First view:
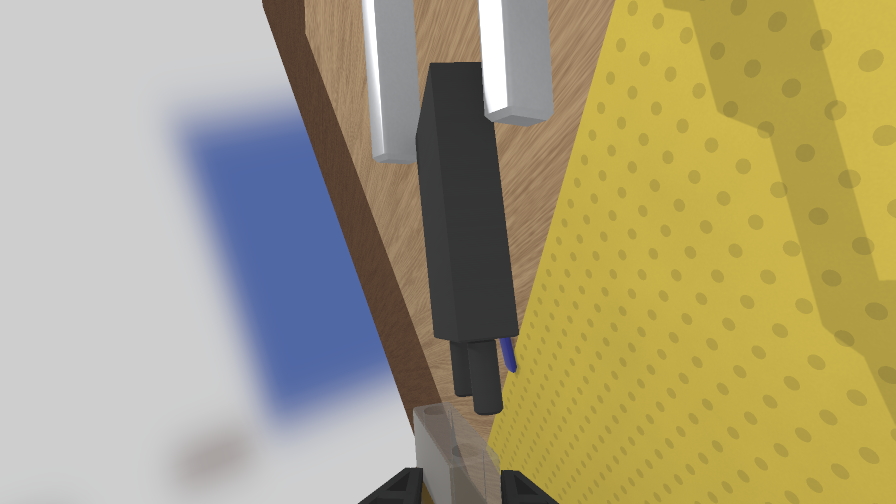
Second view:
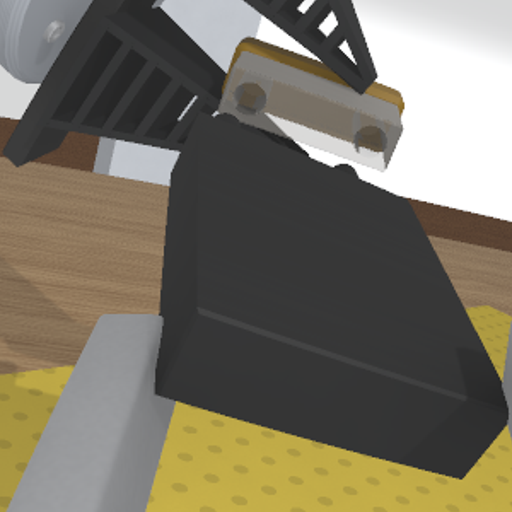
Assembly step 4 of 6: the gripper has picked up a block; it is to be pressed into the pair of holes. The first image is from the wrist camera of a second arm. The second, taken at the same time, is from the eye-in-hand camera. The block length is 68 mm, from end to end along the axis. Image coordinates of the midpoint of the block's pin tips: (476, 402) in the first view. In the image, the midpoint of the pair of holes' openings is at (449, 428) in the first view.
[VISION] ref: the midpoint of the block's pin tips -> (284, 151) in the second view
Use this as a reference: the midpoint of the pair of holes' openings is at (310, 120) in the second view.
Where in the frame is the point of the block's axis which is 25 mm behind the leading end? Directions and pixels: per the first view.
(464, 288)

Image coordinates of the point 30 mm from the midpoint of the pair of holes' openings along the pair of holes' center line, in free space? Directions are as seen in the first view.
(440, 292)

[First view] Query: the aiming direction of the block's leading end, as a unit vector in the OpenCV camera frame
[0.10, 0.99, -0.13]

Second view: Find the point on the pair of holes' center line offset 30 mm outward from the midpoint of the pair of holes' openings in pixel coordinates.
(303, 177)

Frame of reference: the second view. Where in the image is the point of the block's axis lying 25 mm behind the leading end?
(299, 215)

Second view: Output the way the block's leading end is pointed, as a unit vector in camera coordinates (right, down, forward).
[-0.16, -0.53, 0.83]

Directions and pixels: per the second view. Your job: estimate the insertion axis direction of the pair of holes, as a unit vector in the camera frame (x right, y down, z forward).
[0.00, -0.48, 0.88]

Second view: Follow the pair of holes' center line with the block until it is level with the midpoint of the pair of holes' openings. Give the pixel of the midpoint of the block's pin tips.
(286, 142)

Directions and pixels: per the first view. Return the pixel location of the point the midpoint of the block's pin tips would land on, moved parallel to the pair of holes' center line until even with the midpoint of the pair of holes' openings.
(478, 428)

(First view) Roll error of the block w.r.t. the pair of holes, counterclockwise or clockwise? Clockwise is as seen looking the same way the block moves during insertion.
clockwise

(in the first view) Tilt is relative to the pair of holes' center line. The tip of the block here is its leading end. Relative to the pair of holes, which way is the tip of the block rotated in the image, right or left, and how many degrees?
Right, 2 degrees

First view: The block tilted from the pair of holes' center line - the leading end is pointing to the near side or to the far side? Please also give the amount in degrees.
near side, 10°

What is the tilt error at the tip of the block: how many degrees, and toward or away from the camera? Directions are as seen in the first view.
10° toward the camera

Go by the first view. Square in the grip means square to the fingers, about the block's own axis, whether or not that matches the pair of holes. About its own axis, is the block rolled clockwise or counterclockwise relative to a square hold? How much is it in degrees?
clockwise, 28°

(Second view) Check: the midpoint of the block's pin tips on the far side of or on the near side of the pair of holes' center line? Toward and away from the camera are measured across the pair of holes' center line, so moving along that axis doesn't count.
far side

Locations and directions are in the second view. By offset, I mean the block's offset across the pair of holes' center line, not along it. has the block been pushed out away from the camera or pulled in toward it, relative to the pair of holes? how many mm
pushed out away from the camera, 5.0 mm
